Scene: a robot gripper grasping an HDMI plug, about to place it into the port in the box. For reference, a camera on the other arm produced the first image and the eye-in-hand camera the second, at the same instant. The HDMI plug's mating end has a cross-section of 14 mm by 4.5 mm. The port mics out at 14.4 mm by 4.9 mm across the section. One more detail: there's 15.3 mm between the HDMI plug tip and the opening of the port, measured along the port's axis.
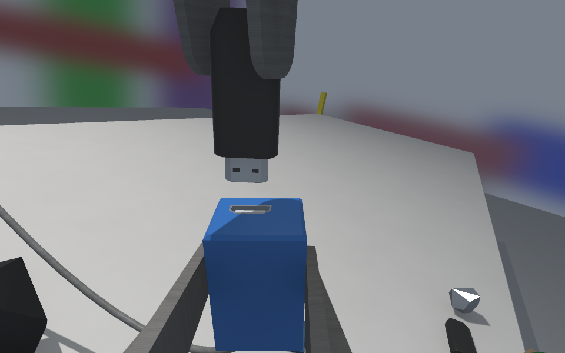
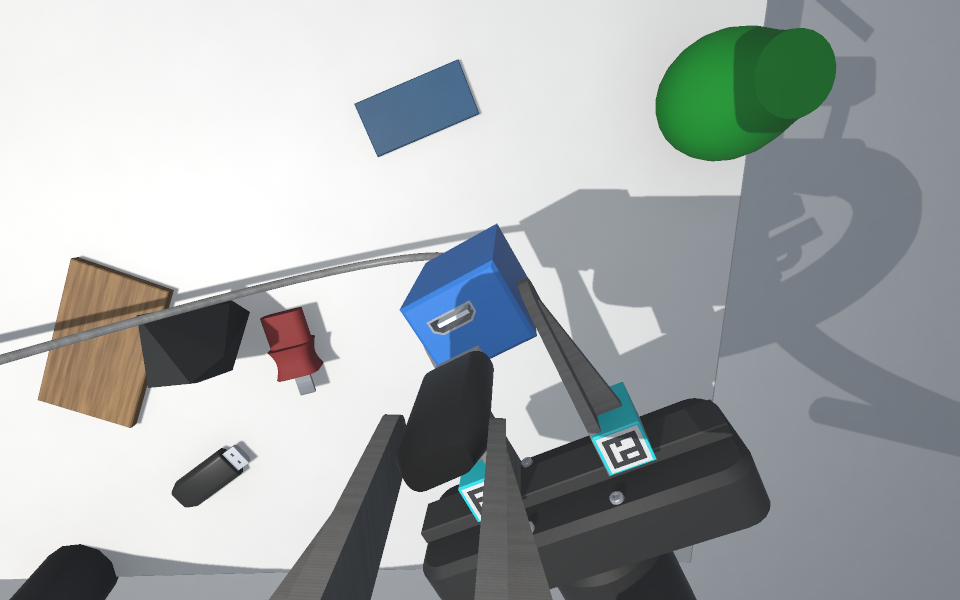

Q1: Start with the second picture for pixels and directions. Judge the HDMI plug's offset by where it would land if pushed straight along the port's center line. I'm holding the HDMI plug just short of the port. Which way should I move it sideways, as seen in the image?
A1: Left.
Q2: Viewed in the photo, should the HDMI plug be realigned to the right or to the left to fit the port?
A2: Left
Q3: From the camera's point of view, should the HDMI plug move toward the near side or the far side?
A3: Toward the near side.
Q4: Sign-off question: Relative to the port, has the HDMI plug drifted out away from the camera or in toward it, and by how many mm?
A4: Out away from the camera, 5.4 mm
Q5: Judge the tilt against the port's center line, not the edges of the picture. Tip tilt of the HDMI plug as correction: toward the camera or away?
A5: As correction, the tip should be tilted 3.2° toward the camera.
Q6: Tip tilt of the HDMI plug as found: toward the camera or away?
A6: As found, the tip is tilted 3.2° away from the camera.
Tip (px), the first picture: (246, 180)
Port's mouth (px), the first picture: (250, 209)
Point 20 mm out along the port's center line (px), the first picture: (248, 159)
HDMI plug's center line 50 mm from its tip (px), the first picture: (245, 11)
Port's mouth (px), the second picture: (453, 319)
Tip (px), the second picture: (461, 361)
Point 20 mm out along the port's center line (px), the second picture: (445, 348)
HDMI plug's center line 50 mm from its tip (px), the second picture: (437, 468)
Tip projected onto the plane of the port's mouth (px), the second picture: (465, 338)
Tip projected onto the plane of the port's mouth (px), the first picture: (248, 219)
